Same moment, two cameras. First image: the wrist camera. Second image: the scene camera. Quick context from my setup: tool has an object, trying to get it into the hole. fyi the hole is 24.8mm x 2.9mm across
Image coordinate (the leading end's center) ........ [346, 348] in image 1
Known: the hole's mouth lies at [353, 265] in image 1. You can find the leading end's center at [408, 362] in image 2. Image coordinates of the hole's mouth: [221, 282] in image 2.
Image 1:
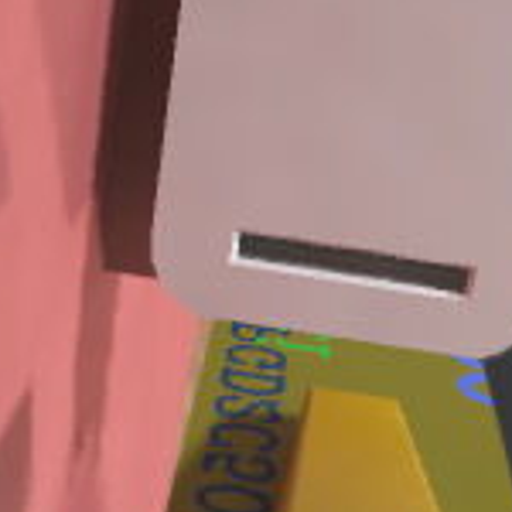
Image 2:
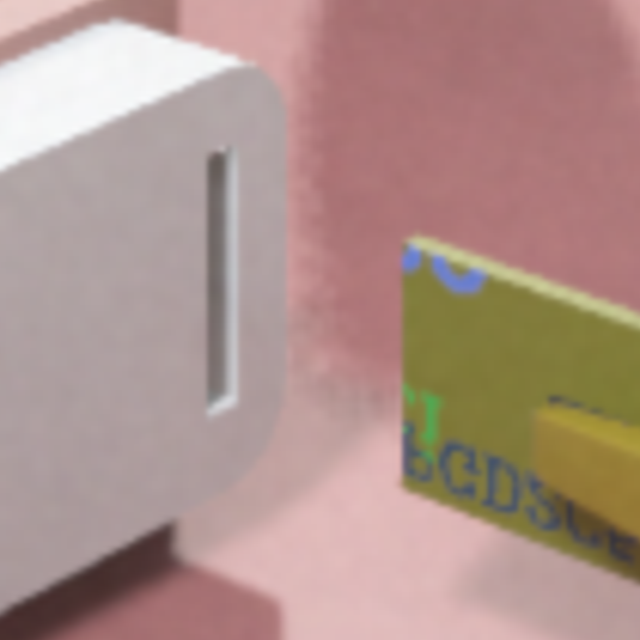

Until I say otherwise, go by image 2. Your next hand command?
Shift the object 1 mm up in the image. Then guide it straight in.
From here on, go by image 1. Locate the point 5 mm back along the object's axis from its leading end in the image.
[346, 372]
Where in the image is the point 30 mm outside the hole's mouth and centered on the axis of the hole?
[354, 397]
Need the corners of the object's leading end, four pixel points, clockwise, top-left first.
[214, 317], [481, 358], [476, 379], [211, 338]
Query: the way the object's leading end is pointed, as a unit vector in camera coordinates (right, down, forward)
[0.00, -0.30, 0.95]
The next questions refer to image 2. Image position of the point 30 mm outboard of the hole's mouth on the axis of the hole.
[482, 377]
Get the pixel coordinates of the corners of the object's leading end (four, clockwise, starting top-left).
[402, 242], [417, 234], [414, 480], [399, 488]
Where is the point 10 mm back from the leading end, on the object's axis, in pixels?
[496, 396]
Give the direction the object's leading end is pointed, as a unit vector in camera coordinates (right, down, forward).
[-0.72, -0.29, 0.64]
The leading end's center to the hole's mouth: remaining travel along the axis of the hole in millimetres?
22 mm
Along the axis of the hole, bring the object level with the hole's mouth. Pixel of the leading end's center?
[217, 292]
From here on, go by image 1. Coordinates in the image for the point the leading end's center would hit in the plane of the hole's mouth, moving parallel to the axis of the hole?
[347, 258]
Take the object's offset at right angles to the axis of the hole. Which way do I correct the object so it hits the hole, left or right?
right
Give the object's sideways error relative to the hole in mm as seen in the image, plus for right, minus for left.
-1 mm
